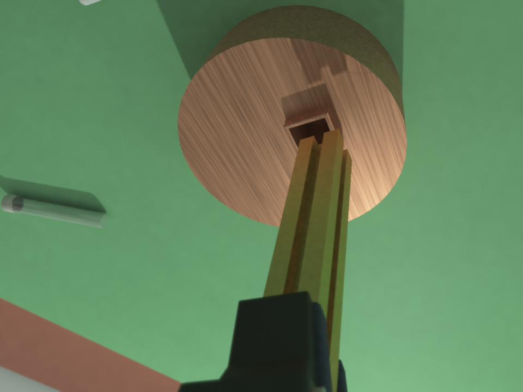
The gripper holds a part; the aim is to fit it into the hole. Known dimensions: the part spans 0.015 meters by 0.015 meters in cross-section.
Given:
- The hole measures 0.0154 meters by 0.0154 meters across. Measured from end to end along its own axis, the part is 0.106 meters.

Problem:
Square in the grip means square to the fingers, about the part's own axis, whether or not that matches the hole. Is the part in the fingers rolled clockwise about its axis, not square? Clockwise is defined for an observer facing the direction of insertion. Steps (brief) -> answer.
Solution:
Across its leading end, its midline runs from (307, 155) to (345, 144)
Square in the fingers, that would run from (306, 152) to (346, 147)
So it's rolled about 9° anticlockwise
=> no
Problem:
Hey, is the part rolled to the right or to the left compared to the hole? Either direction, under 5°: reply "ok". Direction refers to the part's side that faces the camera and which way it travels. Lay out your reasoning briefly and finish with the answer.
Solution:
Across its leading end, its midline runs from (307, 155) to (345, 144)
Matched to the hole, that would run from (307, 155) to (345, 145)
So it's rolled about 1° to the left
=> ok
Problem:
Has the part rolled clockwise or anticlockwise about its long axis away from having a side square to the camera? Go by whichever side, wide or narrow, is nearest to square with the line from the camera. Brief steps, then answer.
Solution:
Across its leading end, its midline runs from (307, 155) to (345, 144)
Square to the camera, that would run from (306, 147) to (346, 152)
So it's rolled about 28° anticlockwise
=> anticlockwise
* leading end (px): (326, 150)
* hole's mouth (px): (313, 138)
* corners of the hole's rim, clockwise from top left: (288, 128), (324, 117), (338, 149), (302, 158)
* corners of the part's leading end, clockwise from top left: (300, 139), (338, 128), (352, 160), (315, 169)
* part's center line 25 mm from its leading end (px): (319, 195)
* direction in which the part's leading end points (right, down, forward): [0.21, -0.68, 0.71]
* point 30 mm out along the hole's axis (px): (303, 188)
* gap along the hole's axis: 10.0 mm
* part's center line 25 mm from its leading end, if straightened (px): (319, 195)
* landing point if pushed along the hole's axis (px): (328, 135)
